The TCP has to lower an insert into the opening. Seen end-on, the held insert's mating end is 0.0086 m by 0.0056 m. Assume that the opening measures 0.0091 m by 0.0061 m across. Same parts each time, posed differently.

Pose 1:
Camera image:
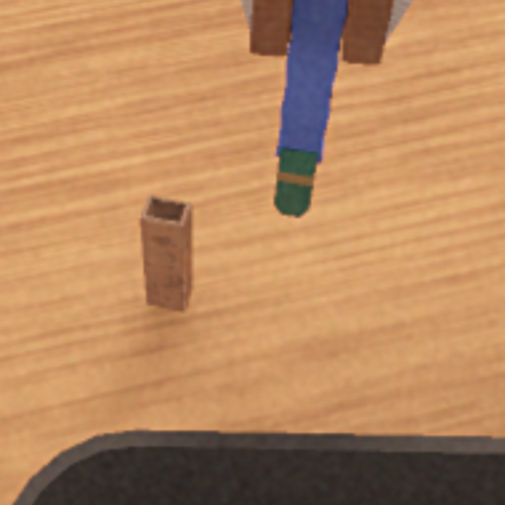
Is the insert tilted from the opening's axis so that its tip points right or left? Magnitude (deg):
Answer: left, 1°
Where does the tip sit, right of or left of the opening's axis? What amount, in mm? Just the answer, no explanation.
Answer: right, 31.0 mm
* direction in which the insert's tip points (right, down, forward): [0.02, 0.80, 0.60]

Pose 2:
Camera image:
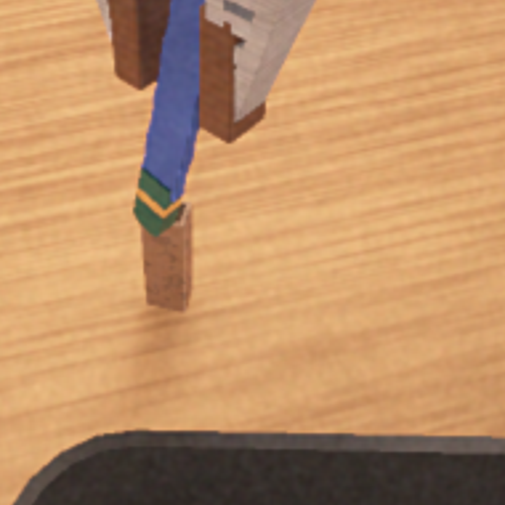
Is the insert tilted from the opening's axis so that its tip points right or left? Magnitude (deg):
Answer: left, 9°
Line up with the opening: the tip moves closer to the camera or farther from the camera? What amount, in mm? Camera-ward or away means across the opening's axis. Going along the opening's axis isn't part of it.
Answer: farther, 9.6 mm
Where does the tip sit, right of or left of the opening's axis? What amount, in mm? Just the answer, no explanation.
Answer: left, 3.7 mm
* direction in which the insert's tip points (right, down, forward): [-0.11, 0.64, 0.76]

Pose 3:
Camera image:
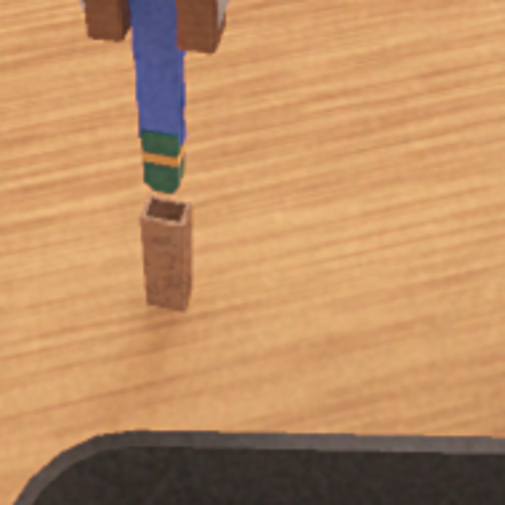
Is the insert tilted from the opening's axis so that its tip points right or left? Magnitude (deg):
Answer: 0°
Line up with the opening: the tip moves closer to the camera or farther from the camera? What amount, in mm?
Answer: 0.0 mm
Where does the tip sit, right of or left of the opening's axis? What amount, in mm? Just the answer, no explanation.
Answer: 0.0 mm
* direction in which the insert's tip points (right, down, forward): [0.06, 0.71, 0.70]

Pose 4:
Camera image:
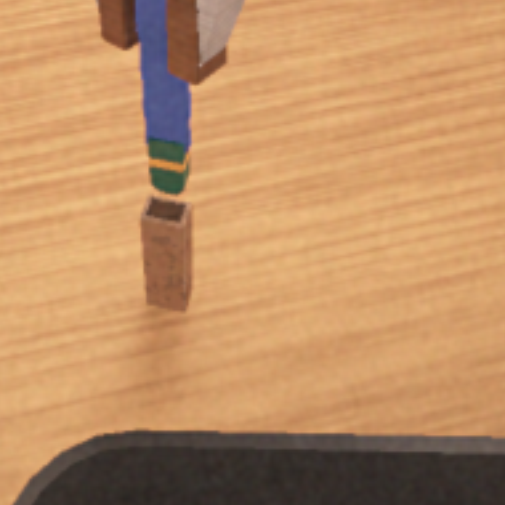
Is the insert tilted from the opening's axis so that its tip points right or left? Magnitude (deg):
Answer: 0°
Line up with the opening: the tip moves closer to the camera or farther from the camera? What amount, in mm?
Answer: closer, 4.2 mm
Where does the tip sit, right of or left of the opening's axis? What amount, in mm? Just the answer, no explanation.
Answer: right, 1.3 mm
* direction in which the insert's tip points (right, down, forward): [0.06, 0.66, 0.75]

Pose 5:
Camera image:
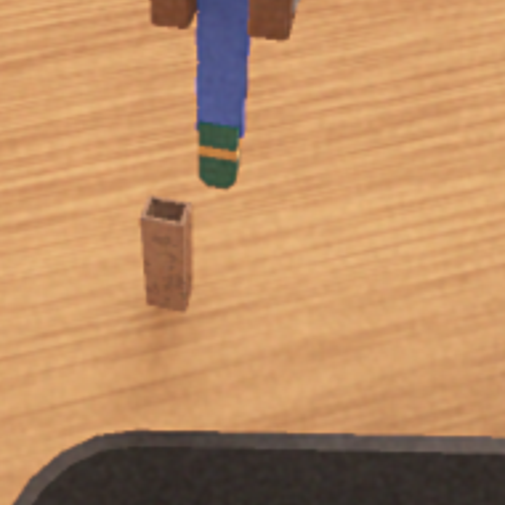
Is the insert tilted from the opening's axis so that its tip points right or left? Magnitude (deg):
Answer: 0°
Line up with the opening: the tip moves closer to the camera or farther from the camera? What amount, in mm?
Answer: farther, 2.9 mm
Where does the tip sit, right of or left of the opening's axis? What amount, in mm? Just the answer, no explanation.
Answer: right, 12.9 mm
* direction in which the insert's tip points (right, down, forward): [0.06, 0.71, 0.70]

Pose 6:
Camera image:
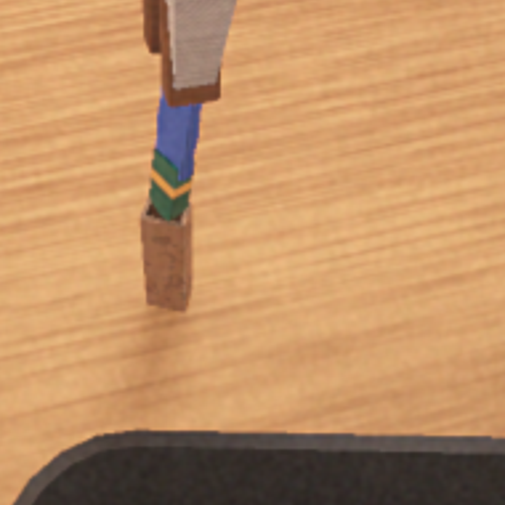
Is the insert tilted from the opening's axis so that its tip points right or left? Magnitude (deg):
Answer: left, 6°
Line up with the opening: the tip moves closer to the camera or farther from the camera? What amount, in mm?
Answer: farther, 1.4 mm
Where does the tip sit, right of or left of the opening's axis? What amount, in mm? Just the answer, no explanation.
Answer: right, 0.3 mm
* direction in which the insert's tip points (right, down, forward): [-0.05, 0.70, 0.71]

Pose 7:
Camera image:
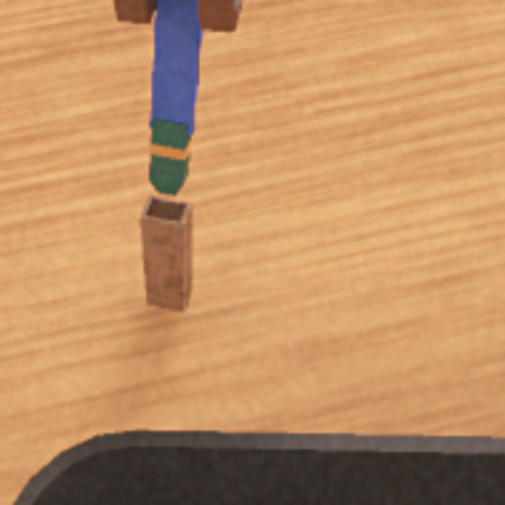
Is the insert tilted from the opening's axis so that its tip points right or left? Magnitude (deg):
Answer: left, 5°
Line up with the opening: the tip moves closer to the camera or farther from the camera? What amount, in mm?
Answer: closer, 1.7 mm
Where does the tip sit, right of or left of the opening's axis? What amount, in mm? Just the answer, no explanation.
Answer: right, 0.6 mm
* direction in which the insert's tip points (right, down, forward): [-0.03, 0.87, 0.50]

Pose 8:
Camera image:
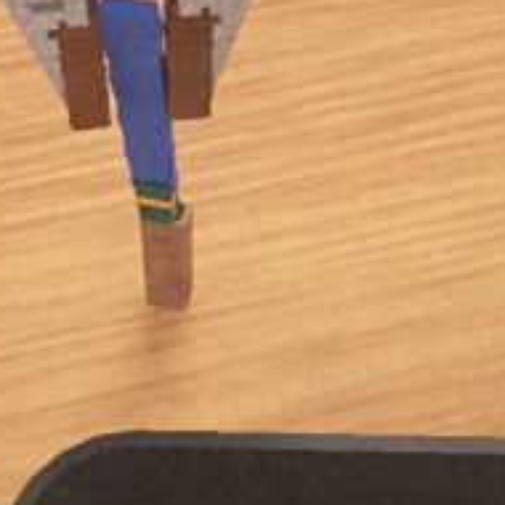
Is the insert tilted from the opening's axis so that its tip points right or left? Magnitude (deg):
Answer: right, 3°
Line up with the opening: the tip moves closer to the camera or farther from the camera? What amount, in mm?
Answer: farther, 4.0 mm
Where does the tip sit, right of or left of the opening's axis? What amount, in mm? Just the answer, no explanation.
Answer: left, 1.3 mm
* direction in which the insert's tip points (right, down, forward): [0.11, 0.55, 0.83]
